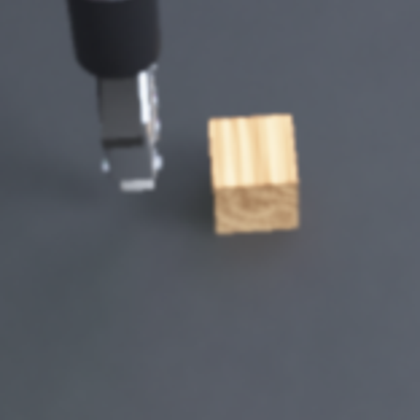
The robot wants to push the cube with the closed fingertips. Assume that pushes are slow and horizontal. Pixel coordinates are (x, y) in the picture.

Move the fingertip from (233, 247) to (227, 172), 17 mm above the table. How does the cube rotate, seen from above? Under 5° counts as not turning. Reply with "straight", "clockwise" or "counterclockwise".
clockwise
